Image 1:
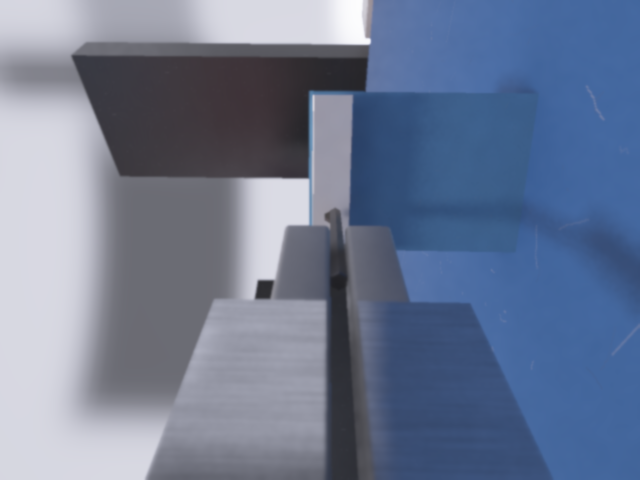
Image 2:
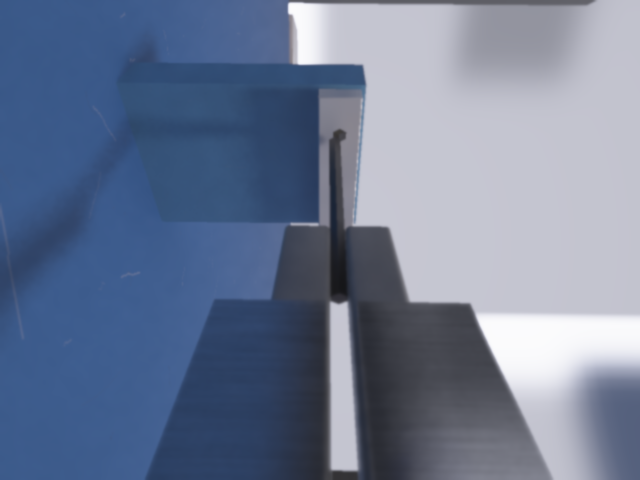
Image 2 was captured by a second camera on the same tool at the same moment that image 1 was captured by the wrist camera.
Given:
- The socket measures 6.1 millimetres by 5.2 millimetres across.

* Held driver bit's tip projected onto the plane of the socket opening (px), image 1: (335, 212)

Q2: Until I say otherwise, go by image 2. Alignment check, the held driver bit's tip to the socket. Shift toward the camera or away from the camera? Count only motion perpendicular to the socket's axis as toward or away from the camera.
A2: Toward

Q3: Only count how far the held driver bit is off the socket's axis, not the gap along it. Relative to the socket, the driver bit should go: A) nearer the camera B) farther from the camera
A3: A

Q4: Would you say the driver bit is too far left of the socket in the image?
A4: Yes

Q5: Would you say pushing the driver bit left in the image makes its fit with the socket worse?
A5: Yes
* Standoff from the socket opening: 1.4 mm
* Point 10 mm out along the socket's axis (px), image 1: (330, 222)
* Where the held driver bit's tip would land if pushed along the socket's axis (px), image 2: (334, 140)
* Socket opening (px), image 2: (339, 135)

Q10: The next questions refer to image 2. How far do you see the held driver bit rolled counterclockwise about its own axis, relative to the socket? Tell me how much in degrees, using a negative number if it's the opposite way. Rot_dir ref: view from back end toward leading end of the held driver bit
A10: 0
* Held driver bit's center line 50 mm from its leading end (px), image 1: (336, 246)
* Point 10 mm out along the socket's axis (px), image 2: (340, 148)
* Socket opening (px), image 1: (330, 217)
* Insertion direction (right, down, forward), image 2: [0.02, -0.68, 0.73]
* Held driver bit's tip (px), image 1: (335, 213)
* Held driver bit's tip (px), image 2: (334, 142)
